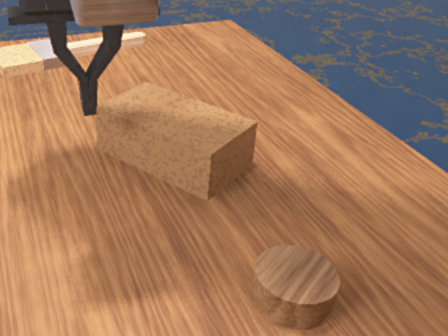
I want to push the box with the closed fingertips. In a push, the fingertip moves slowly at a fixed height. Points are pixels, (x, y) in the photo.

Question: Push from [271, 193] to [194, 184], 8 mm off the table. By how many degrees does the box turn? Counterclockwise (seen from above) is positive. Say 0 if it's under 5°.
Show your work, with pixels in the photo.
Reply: In the photo, it goes mostly left.
The center of mass is at [173, 135]. Projected to the push's height, it's at [173, 148].
The push's line passes below the center of mass.
Pushing left, below the center of mass, turns it clockwise.
Answer: -18
